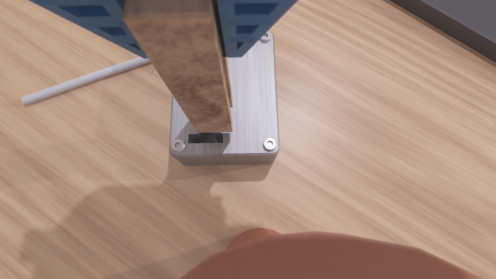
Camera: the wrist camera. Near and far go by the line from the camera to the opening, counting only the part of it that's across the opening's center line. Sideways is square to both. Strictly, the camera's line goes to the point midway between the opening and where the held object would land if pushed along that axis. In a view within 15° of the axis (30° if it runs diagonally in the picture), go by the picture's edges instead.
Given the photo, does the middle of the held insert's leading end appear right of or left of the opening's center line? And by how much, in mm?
6.6 mm right
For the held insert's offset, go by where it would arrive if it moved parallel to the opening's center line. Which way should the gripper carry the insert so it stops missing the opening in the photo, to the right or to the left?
It should carry it to the left.
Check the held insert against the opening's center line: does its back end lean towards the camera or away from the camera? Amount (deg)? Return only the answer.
1° towards
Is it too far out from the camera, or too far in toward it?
Too far out from the camera, 1.1 mm.
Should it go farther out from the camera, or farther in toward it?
Farther in toward the camera, 1.1 mm.
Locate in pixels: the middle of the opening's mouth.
(205, 126)
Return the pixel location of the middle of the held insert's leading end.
(215, 115)
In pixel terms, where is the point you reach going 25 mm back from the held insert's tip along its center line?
(208, 96)
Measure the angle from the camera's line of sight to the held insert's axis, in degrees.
21
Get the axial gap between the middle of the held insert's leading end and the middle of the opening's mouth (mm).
6.8
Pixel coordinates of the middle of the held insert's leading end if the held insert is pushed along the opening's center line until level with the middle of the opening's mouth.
(216, 120)
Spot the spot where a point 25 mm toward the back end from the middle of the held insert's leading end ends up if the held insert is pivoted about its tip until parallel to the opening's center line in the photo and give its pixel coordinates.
(208, 95)
